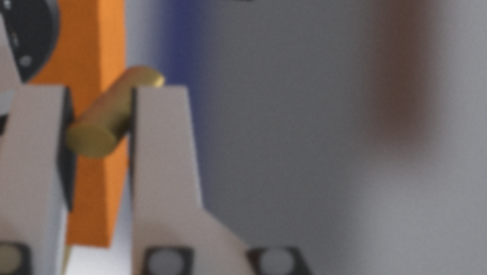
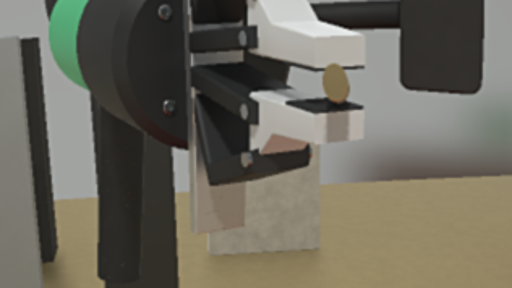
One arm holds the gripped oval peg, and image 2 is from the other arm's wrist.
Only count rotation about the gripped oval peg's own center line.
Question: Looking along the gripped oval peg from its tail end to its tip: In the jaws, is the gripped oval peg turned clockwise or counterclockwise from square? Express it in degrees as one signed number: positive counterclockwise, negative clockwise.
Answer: -6
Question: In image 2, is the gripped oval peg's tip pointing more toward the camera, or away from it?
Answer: Toward
